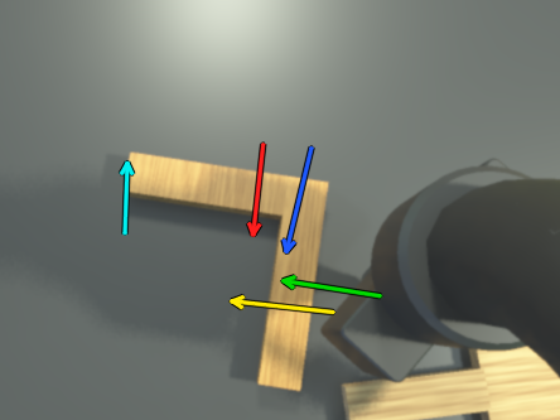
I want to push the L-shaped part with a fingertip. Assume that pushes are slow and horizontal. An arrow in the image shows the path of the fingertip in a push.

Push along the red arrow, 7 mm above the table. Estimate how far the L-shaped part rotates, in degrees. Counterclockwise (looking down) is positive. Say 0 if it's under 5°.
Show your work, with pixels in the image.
The push goes from [263, 144] to [253, 234].
In the image, it goes mostly down.
The center of mass is at [254, 239].
The push's line passes through the center of mass.
Pushing down, through the center of mass, slides it with almost no turn.
Answer: 0
